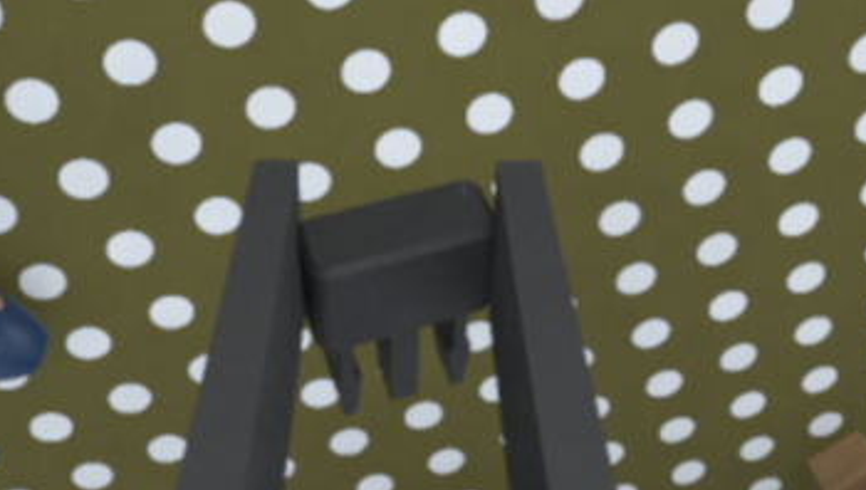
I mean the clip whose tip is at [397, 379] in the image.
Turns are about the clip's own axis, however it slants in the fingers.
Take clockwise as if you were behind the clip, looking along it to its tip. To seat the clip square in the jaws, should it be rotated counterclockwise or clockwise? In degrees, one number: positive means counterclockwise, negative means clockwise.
-19

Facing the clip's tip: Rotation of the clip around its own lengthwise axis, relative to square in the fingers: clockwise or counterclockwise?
Clockwise
